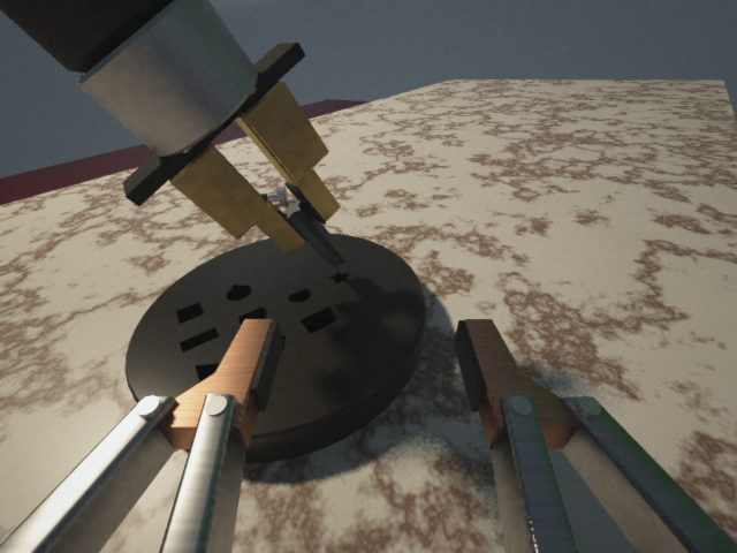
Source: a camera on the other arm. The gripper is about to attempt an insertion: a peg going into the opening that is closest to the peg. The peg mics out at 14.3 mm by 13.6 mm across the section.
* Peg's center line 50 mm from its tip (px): [293, 210]
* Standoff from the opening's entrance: 14.1 mm
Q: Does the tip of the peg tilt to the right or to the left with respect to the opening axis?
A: Right
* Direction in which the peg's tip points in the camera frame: [0.44, 0.53, 0.72]
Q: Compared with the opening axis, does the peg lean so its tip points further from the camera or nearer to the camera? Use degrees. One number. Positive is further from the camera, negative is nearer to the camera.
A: 13
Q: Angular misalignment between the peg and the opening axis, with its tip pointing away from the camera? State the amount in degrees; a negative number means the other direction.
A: 13
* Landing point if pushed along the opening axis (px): [340, 277]
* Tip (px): [338, 260]
